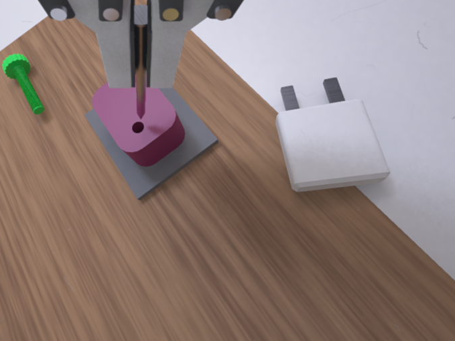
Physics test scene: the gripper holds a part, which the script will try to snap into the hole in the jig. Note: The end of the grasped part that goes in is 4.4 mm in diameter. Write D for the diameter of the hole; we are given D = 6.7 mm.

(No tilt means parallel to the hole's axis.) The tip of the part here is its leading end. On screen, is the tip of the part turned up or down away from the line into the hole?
down
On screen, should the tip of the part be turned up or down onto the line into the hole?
up
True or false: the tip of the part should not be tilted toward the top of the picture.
False
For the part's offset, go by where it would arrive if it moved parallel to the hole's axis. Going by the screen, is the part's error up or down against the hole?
The error is up on the screen.
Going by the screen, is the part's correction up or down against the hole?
The correction is down on the screen.
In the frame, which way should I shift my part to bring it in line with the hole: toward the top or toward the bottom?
bottom
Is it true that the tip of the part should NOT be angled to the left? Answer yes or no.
yes
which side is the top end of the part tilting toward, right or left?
right
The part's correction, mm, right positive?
-3.4 mm
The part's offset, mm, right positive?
3.4 mm
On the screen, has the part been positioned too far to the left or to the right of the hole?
It has been positioned too far to the right.
